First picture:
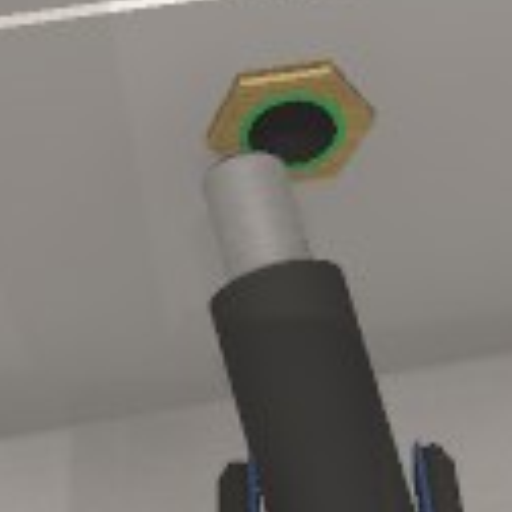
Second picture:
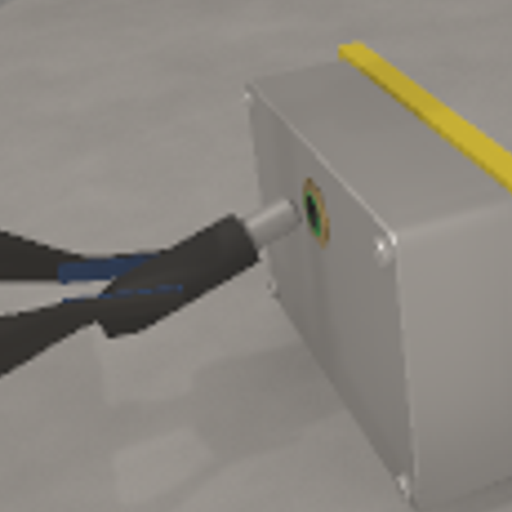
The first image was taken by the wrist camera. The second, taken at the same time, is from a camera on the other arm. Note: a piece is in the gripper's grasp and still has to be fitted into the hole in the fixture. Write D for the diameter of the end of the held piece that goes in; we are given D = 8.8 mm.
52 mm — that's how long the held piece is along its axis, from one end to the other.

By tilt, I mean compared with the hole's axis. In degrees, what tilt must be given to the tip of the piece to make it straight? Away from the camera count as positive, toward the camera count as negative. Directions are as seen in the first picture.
+14°
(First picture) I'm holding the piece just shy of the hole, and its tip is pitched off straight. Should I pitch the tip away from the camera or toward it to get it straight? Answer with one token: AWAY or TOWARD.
AWAY
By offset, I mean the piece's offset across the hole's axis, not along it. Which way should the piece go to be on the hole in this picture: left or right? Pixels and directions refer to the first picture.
right
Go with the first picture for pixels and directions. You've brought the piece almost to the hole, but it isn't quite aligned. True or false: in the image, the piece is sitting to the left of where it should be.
True
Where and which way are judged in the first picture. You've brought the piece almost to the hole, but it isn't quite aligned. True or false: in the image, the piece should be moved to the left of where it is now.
False
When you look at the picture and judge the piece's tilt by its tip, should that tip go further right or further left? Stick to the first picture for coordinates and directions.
The tip should go further right.
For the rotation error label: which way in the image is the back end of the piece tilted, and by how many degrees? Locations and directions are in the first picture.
Right, 5°
